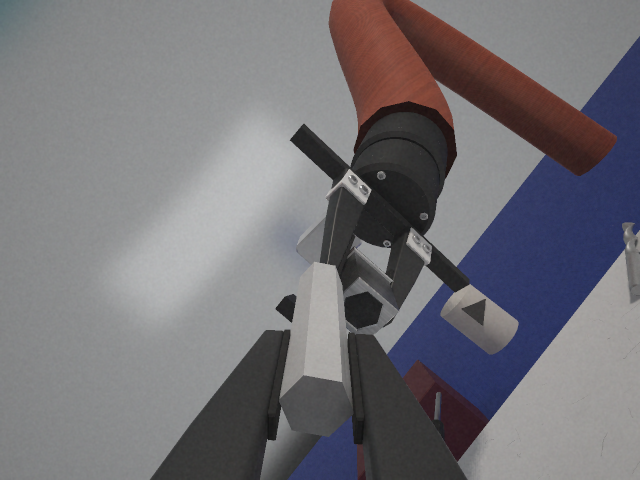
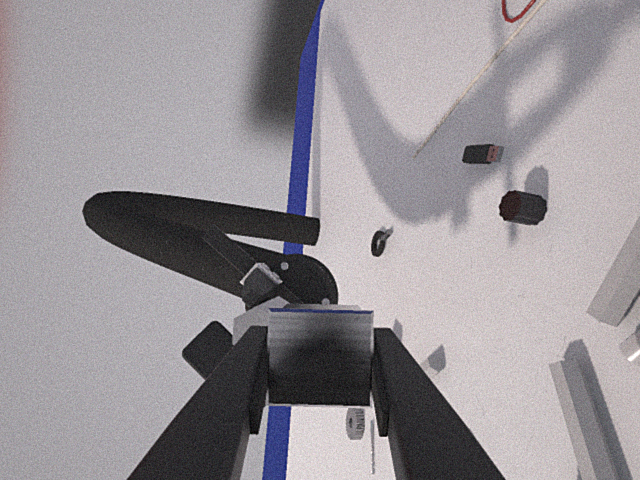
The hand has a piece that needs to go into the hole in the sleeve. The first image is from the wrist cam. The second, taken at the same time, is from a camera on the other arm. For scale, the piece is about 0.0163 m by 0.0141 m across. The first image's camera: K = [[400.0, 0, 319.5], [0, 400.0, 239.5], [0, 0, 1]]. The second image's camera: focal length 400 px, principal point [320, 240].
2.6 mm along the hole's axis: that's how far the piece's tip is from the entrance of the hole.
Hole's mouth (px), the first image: [362, 311]
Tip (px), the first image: [321, 280]
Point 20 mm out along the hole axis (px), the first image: [366, 338]
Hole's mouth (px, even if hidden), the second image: [321, 336]
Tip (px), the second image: [254, 332]
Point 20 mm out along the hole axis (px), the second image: [322, 326]
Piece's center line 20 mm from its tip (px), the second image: [263, 324]
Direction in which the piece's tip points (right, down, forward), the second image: [0.00, -0.09, -1.00]
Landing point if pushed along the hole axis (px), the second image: [253, 333]
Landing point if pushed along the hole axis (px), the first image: [321, 278]

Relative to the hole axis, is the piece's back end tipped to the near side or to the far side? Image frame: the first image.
Near side

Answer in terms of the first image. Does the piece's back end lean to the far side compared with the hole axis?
No

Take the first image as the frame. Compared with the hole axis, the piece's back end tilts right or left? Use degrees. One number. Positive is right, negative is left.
0

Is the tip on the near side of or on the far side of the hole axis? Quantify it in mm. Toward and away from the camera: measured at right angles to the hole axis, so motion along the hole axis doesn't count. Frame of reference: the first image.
15.4 mm to the near side

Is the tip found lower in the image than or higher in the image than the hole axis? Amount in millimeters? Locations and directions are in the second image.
0.7 mm higher

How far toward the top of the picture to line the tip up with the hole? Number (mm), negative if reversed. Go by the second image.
-0.7
